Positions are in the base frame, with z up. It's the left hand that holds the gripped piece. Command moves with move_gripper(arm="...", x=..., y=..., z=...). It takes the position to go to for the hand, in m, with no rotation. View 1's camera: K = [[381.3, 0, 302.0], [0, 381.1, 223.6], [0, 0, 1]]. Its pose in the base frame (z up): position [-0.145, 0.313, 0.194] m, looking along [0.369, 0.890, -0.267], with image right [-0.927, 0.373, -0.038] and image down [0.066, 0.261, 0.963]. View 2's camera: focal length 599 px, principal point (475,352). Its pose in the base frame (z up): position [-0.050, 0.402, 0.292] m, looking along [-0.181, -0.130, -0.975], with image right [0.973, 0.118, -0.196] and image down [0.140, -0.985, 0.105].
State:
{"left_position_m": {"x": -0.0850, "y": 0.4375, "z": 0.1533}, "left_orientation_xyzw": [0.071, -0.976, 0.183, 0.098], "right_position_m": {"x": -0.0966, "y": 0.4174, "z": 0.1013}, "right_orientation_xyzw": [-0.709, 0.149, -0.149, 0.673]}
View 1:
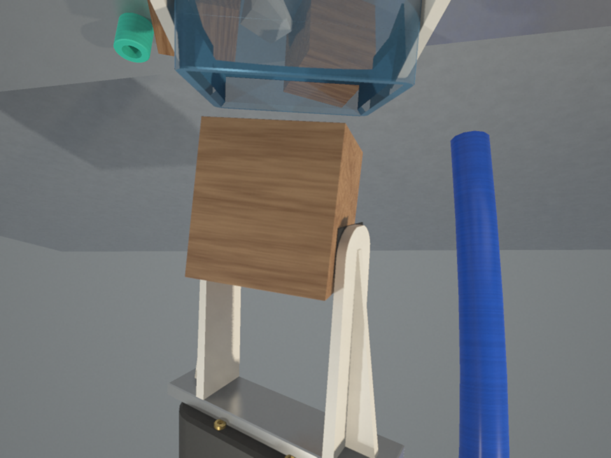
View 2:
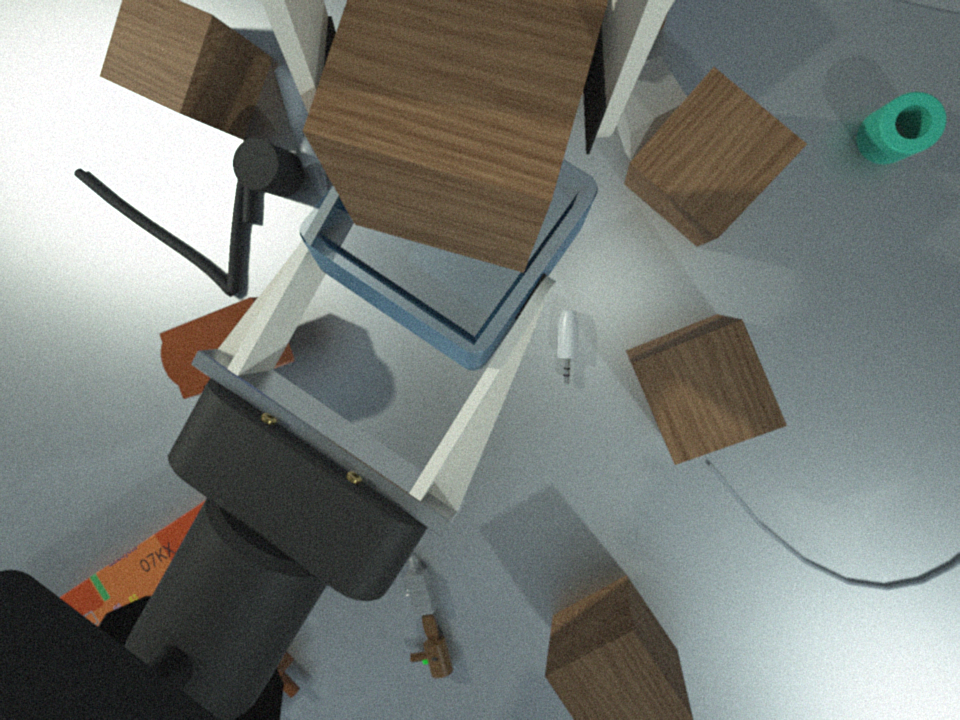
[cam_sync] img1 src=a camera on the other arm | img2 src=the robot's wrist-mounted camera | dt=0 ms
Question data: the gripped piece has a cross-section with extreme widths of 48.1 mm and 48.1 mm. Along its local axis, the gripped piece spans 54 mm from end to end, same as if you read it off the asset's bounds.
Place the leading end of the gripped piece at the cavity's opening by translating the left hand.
move_gripper(arm="left", x=-0.0897, y=0.4273, z=0.1445)

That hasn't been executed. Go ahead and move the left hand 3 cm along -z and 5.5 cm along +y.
move_gripper(arm="left", x=-0.0850, y=0.4925, z=0.1233)
